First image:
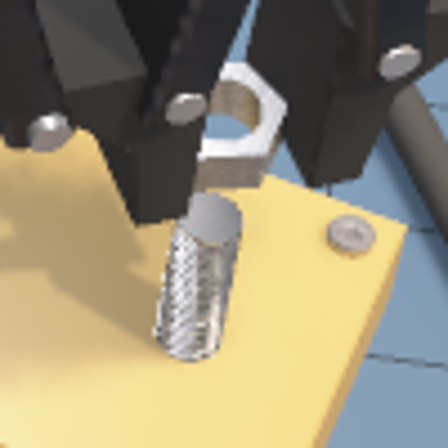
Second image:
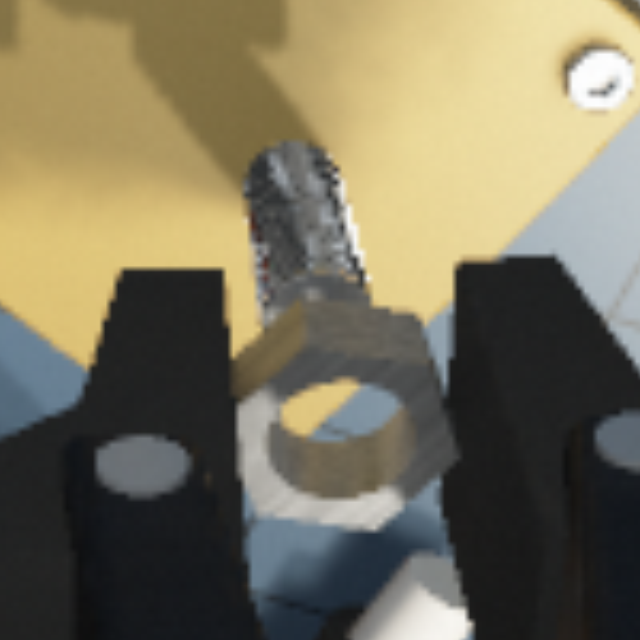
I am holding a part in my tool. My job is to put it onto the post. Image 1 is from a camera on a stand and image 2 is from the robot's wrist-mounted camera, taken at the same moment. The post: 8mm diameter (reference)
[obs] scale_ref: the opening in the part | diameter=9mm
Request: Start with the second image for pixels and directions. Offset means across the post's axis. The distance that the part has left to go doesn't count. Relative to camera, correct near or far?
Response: Far
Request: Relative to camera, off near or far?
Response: Near
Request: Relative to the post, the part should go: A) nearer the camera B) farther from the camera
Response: B
